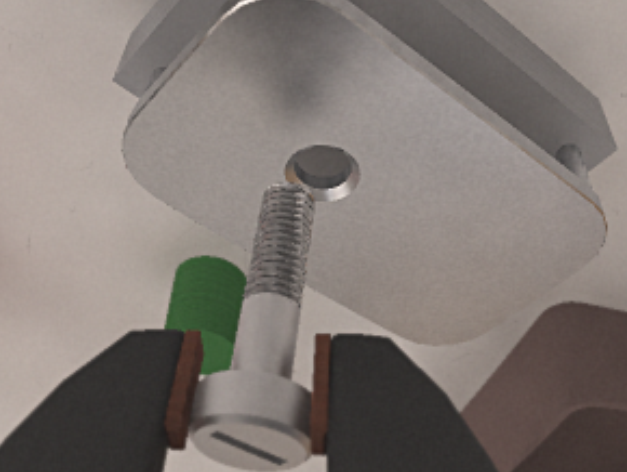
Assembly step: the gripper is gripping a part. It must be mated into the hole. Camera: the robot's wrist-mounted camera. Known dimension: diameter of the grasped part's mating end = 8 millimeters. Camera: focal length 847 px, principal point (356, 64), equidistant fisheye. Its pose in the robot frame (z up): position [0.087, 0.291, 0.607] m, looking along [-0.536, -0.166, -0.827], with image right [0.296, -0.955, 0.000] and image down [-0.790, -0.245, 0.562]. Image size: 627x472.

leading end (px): (289, 198)
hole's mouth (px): (322, 174)
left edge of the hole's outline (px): (293, 172)
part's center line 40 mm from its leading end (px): (249, 445)
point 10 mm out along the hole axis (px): (320, 217)
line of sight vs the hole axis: 42 degrees
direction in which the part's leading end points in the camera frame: [0.07, -0.63, 0.78]
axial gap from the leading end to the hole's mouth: 12.5 mm
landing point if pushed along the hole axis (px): (294, 145)
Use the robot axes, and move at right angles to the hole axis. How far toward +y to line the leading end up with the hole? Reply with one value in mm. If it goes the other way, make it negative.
-6.0
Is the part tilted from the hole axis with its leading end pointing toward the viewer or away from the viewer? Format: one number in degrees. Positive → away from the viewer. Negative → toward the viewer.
-5
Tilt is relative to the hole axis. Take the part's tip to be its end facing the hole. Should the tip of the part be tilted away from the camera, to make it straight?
Yes
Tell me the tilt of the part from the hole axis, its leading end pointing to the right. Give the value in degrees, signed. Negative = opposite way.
3
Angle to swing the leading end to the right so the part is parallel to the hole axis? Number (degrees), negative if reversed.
-3
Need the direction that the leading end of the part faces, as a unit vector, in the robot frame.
[0.10, -0.04, -0.99]
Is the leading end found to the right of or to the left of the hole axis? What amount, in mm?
left, 4.9 mm
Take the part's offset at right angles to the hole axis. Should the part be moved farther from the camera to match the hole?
Yes
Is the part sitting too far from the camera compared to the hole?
No
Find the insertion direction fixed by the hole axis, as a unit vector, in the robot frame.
[0.00, 0.00, -1.00]
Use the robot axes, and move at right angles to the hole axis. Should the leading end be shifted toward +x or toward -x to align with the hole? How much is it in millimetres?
-x, 4.6 mm
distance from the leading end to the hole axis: 7.5 mm
